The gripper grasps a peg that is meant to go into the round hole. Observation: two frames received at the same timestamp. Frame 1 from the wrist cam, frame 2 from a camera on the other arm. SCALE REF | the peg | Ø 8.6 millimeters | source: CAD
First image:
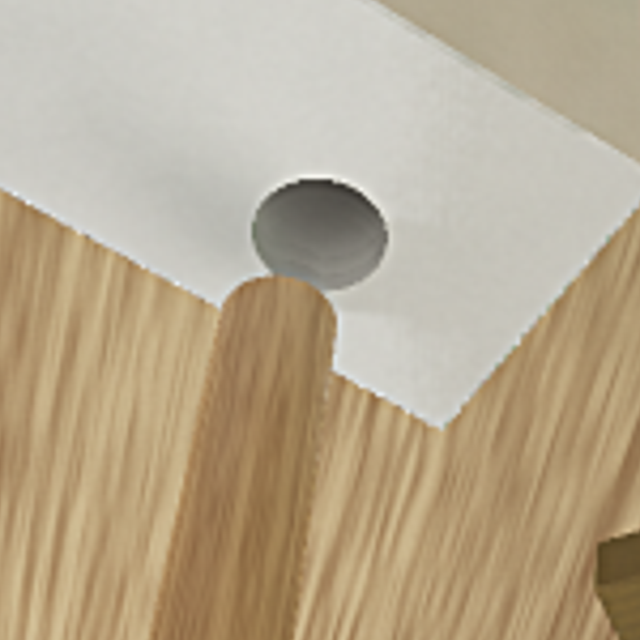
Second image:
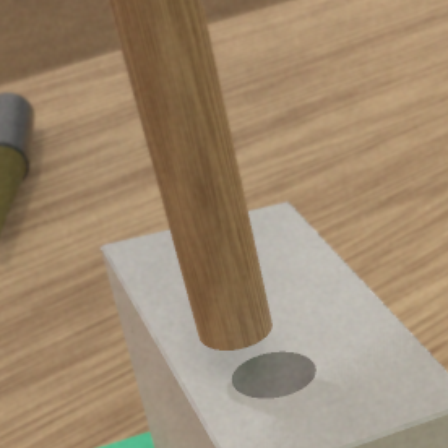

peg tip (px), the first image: (278, 322)
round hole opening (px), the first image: (319, 235)
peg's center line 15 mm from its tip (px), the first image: (252, 465)
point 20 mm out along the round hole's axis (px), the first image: (289, 403)
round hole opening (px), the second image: (274, 374)
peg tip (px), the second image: (235, 329)
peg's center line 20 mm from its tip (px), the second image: (198, 177)
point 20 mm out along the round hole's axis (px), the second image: (248, 229)
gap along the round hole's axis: 7.5 mm
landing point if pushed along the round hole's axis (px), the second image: (246, 380)
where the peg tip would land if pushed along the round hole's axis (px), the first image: (290, 263)

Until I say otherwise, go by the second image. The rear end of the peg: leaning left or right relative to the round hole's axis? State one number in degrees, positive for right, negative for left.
-2

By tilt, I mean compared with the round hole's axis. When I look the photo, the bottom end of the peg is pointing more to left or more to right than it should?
right

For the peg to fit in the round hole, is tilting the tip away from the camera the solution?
No

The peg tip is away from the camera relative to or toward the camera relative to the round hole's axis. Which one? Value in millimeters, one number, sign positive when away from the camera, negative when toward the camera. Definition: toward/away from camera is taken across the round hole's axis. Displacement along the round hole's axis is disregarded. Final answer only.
-0.3

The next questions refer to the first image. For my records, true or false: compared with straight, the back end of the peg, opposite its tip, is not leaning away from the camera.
False

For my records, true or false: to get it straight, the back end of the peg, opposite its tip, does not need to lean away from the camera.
True
